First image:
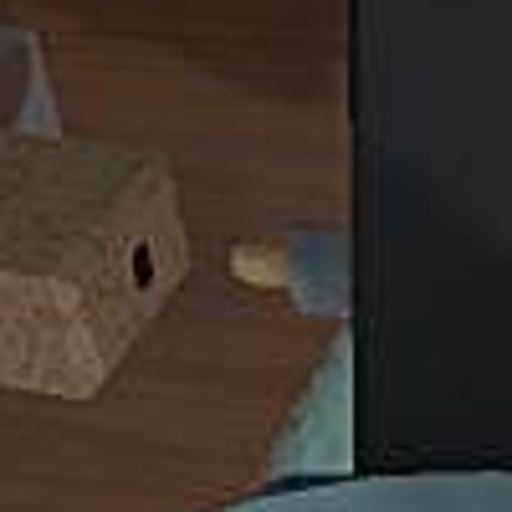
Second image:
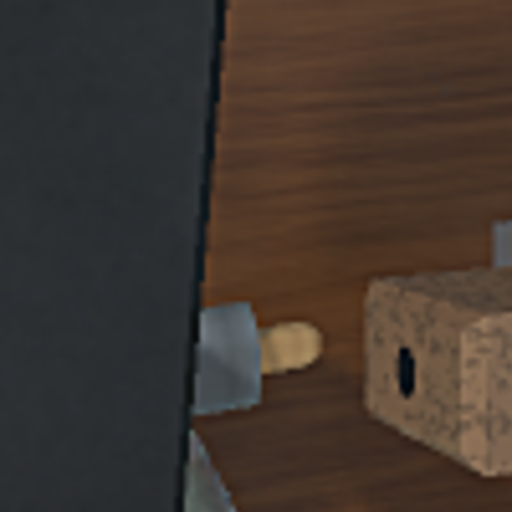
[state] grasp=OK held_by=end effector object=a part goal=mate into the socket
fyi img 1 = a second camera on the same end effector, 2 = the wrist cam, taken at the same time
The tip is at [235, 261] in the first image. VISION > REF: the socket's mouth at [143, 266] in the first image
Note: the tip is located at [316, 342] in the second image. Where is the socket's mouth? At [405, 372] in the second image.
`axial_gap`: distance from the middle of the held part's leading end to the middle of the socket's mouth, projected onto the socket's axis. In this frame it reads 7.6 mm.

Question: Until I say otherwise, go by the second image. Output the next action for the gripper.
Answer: Tilt the part's back end 3° toward the top of the picture, pivoting on its tip. Shift the part 4.4 mm toward the bottom of the picture and 5.4 mm toward the viewer. Then guide it straight in.

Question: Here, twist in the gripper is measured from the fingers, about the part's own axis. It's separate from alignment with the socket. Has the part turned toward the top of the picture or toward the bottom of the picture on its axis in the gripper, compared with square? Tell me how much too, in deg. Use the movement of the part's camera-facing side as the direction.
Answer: Hard to tell from this view: somewhere between 32° up and 3° up. I'd look again from closer, or from another side.

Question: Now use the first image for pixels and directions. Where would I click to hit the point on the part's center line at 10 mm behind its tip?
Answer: [314, 269]

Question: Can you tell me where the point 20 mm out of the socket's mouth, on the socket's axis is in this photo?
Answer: [309, 292]

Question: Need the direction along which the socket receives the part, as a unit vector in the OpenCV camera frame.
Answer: [-0.96, -0.12, 0.25]

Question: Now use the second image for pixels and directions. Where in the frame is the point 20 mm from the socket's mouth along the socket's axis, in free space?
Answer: [236, 391]

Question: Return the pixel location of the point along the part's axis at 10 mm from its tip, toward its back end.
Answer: [234, 356]

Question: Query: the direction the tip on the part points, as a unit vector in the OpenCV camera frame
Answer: [0.96, -0.14, 0.24]

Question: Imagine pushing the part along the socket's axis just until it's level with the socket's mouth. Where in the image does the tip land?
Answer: [376, 335]

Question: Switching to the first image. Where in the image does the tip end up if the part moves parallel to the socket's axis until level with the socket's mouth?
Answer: [175, 252]
